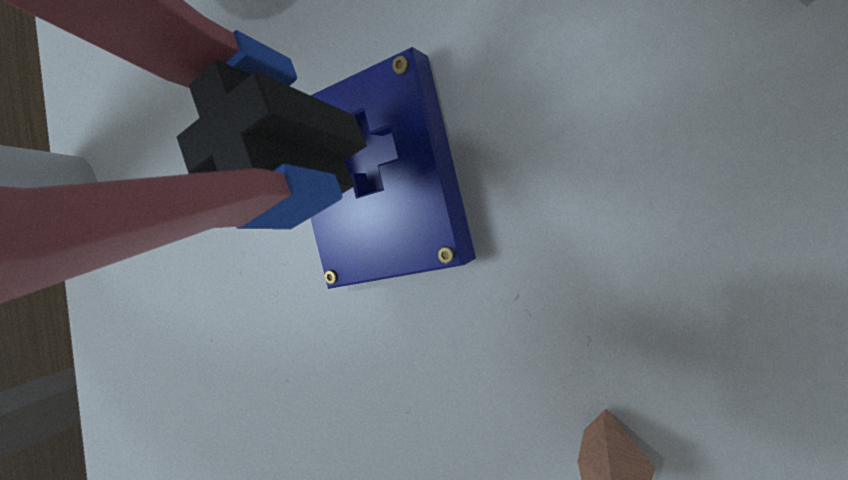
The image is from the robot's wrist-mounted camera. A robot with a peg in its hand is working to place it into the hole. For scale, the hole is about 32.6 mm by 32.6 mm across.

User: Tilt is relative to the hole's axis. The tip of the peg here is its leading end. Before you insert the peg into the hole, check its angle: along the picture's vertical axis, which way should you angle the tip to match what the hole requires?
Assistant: Up

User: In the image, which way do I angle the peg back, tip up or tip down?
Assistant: Tip up

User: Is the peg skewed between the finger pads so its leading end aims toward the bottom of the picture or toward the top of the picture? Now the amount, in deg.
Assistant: Up, 1 deg

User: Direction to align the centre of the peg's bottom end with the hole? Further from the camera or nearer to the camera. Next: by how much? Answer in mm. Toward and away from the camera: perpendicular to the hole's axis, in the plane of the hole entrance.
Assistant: Further, 4 mm

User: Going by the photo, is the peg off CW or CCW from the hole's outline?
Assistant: It's off 13° CCW.

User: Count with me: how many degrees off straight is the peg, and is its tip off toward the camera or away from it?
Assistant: 2 degrees, away from the camera.

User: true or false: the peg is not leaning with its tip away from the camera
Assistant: false
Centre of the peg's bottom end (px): (326, 154)
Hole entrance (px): (359, 154)
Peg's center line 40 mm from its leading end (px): (234, 129)
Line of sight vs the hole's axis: 35 deg
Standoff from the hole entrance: 27 mm
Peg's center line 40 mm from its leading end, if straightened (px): (229, 148)
